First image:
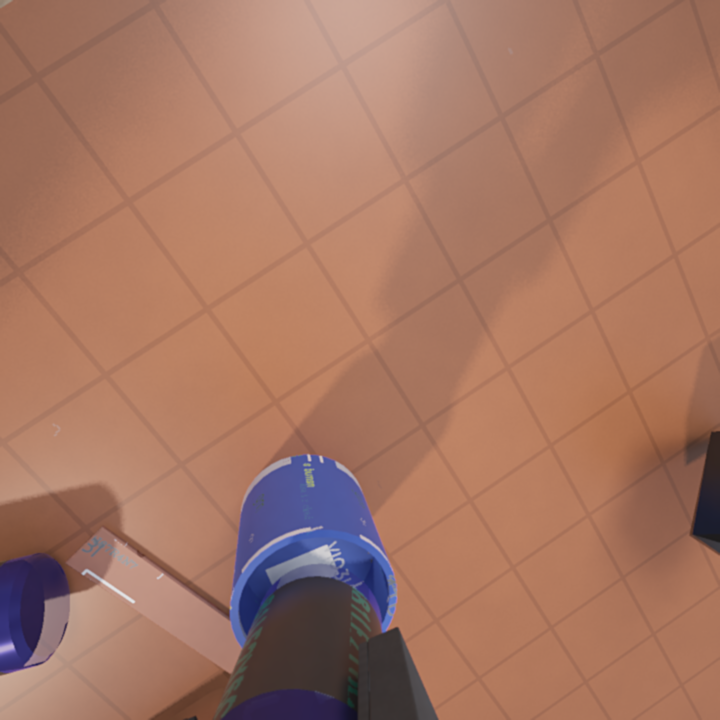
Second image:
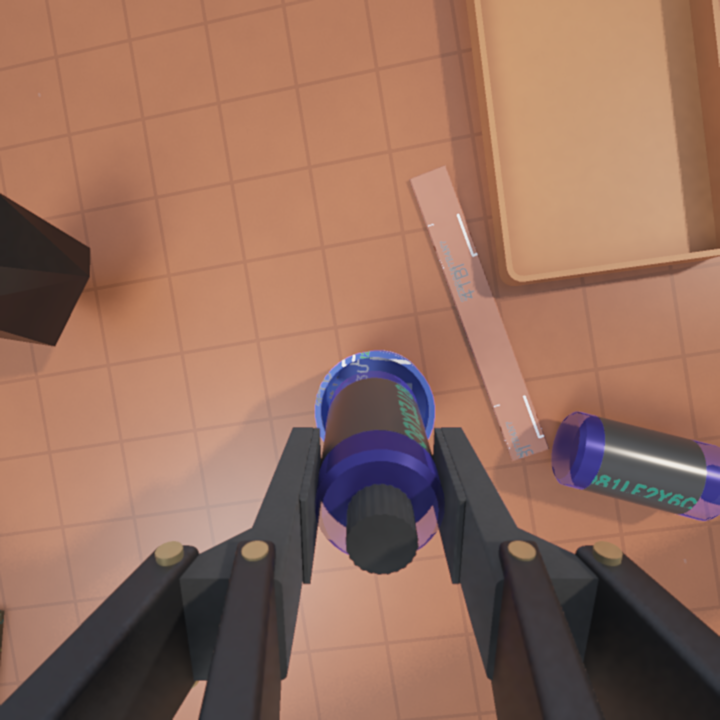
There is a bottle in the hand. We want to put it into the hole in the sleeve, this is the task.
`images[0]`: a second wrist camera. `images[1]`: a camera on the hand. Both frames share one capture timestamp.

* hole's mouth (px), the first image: (316, 605)
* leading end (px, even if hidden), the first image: (320, 622)
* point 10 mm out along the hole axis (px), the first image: (319, 632)
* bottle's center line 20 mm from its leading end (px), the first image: (312, 670)
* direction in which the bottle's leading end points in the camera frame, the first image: [0.00, 0.01, 1.00]
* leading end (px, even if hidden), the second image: (373, 410)
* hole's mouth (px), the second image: (374, 411)
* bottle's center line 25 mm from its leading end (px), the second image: (375, 441)
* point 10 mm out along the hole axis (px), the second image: (372, 415)
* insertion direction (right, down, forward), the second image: [0.08, -0.03, 1.00]
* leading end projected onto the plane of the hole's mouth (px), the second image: (374, 408)
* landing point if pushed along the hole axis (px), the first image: (318, 608)

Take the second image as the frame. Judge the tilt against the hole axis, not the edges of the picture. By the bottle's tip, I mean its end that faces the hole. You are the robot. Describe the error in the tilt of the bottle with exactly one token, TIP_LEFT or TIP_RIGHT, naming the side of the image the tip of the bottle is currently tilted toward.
TIP_LEFT

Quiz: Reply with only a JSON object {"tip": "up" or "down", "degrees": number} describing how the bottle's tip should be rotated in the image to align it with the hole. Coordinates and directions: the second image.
{"tip": "down", "degrees": 16}

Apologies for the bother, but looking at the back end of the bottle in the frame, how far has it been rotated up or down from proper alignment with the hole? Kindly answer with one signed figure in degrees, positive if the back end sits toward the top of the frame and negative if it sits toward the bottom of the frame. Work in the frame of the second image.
-16°

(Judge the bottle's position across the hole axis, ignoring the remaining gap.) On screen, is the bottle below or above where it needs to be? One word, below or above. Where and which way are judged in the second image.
above

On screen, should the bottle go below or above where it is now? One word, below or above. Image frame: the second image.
below
